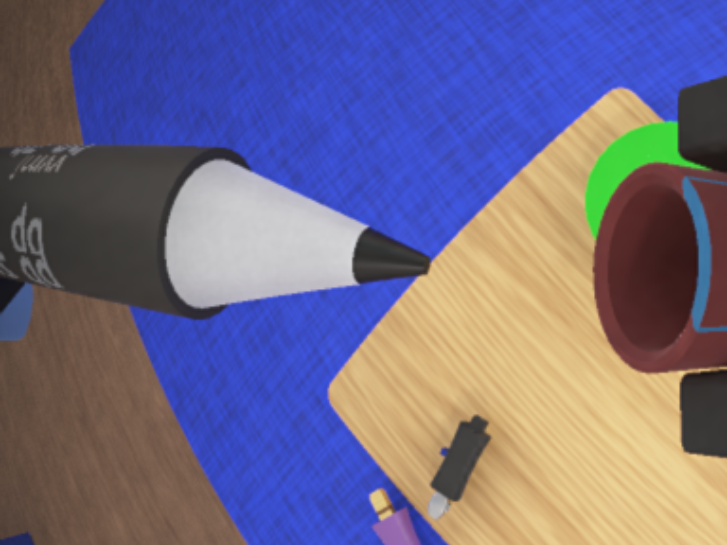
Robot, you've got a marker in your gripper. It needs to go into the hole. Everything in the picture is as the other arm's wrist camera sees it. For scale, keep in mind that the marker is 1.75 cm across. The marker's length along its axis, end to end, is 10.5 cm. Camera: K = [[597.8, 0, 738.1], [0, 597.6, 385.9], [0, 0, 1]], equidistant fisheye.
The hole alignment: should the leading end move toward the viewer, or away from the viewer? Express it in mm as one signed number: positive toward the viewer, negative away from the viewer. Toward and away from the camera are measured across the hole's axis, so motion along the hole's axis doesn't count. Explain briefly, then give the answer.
Leading end at (427, 265), hole at (640, 267)
Gap along the axis ≈ 22.8 mm
Pushed straight in, it lands at (639, 266)
Its miss has a component of 1.1 px away from the viewer
Scale that way ≈ 4.99 px/mm
Offset = 1.1 / 4.99 = 0.2 mm
Answer: 0.2

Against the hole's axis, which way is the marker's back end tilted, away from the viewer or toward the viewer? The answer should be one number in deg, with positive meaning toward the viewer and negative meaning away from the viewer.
-32

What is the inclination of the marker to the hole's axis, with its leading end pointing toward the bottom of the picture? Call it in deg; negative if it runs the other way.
9

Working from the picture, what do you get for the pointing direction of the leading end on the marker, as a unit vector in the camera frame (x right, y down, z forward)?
[0.96, 0.17, 0.20]

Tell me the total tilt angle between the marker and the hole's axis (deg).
33°
